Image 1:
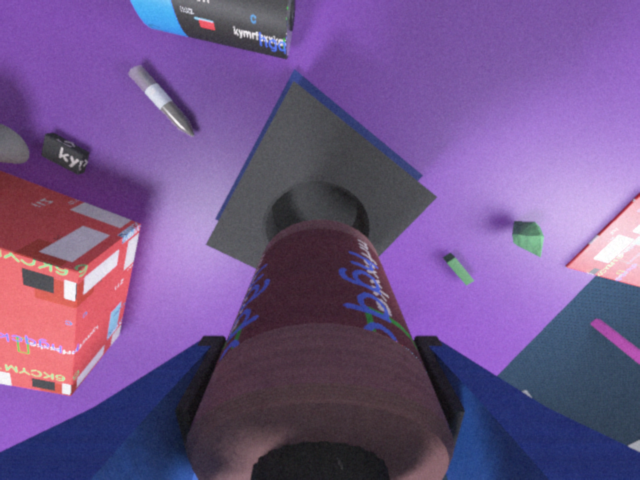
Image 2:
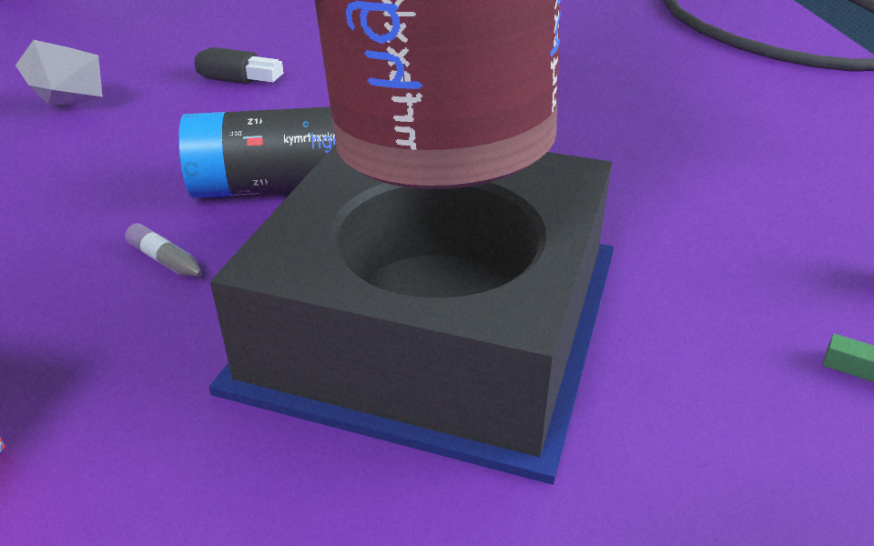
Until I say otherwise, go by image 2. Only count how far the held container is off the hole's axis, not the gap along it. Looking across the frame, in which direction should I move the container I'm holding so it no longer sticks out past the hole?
To the left.

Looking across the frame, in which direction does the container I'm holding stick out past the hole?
To the right.

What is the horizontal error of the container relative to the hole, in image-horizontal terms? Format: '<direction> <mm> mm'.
right 2.2 mm

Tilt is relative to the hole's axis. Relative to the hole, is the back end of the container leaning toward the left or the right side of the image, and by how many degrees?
Toward the left side, 3 degrees

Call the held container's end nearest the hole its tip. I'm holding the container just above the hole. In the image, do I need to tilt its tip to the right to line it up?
No

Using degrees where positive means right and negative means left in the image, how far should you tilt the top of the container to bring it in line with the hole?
3°

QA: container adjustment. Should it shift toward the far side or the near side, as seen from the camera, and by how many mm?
Far side, 3.6 mm

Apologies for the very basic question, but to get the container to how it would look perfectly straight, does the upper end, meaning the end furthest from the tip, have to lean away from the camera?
No
